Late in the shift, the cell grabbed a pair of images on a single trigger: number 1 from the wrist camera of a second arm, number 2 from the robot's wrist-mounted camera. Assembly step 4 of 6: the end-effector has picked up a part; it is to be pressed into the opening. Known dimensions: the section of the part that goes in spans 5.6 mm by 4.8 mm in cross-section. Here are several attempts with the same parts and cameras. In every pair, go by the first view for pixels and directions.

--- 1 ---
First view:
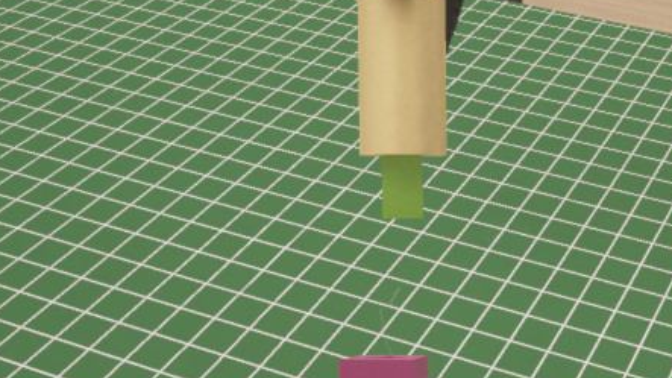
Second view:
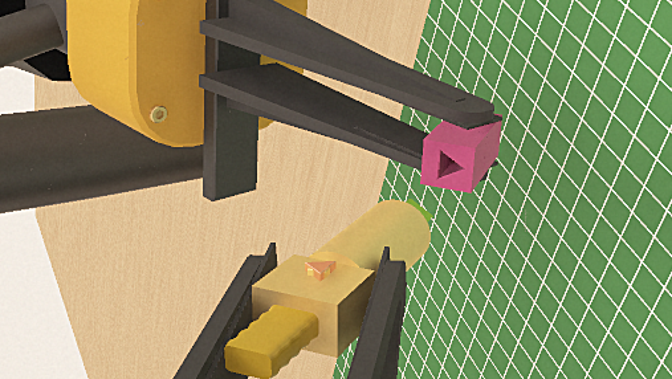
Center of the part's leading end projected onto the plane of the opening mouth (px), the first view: [403, 357]
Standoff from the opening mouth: 19 mm

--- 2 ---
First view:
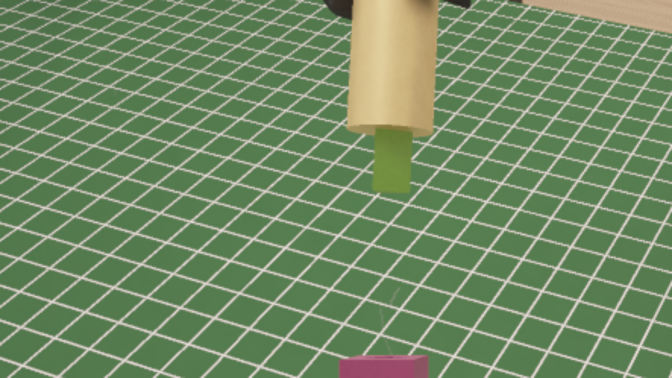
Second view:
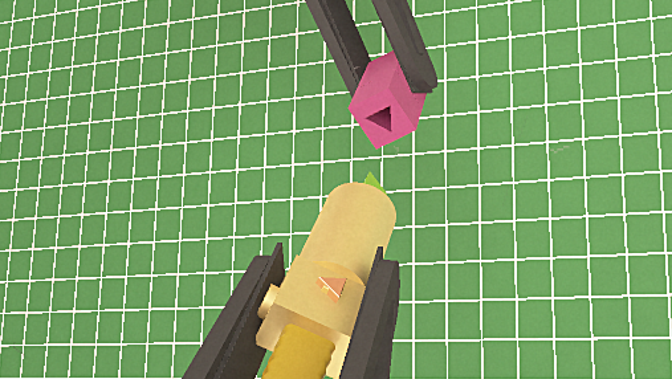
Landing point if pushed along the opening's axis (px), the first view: [385, 356]
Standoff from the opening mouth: 23 mm

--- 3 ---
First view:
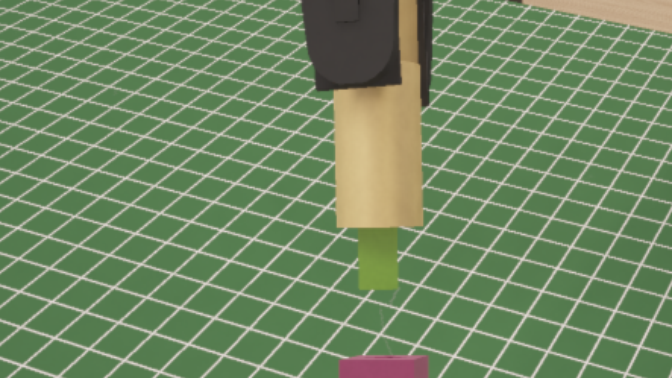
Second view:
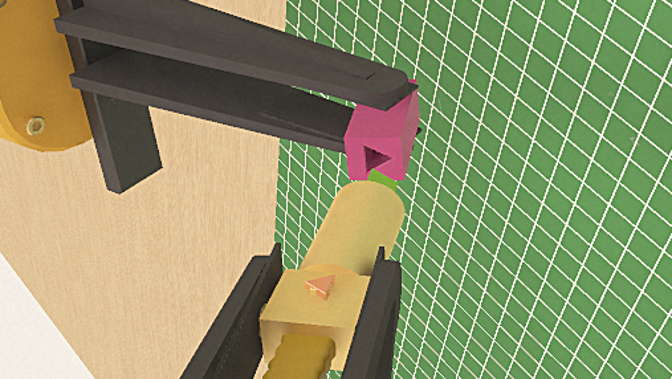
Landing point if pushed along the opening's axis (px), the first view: [381, 356]
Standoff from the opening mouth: 9 mm

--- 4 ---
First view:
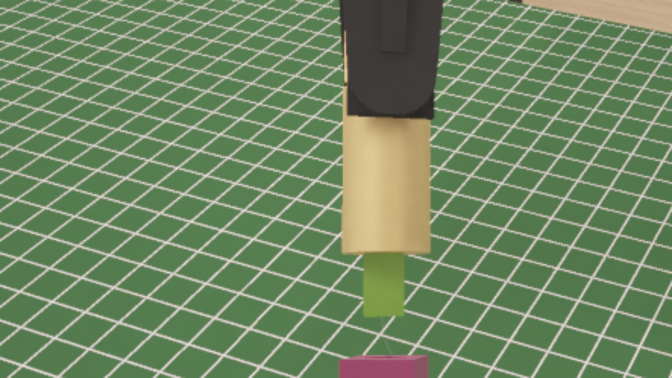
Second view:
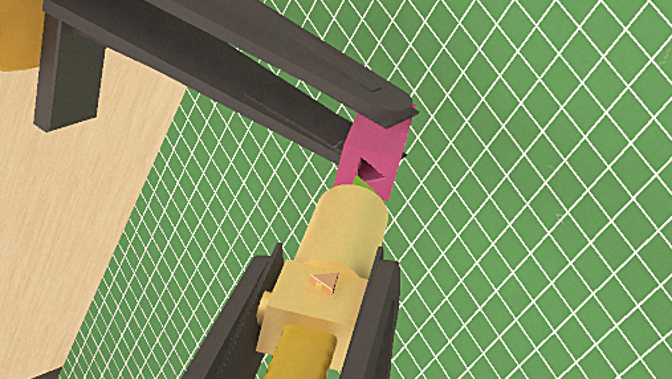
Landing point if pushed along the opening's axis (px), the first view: [386, 357]
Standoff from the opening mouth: 6 mm

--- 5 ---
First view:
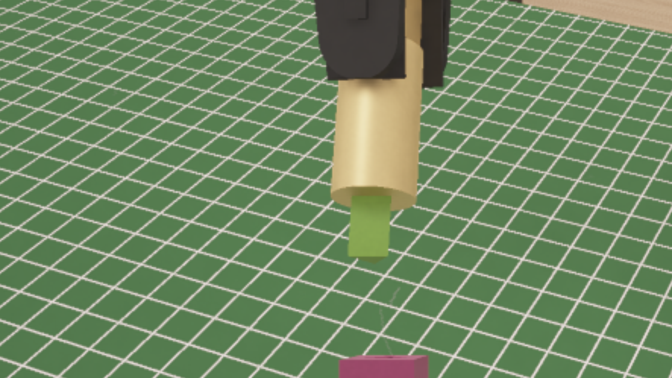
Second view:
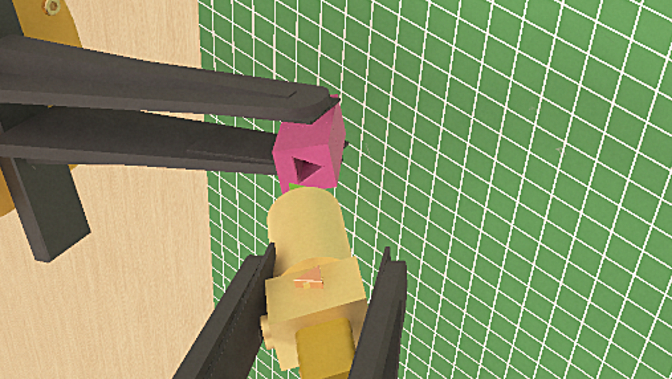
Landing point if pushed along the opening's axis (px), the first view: [369, 357]
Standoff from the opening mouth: 14 mm
